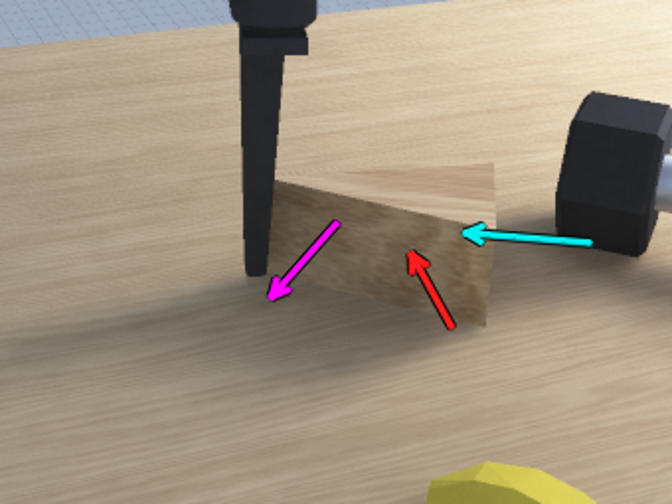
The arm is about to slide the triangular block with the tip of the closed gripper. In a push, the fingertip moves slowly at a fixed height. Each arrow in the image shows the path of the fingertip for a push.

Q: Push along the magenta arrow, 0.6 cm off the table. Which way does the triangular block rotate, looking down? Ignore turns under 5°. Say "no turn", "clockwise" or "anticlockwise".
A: anticlockwise
